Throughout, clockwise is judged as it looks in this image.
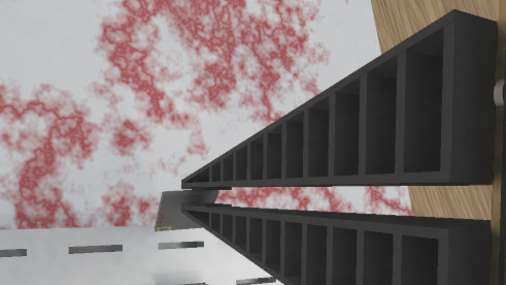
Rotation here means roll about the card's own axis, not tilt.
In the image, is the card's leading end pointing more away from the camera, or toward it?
away
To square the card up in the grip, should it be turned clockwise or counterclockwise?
clockwise
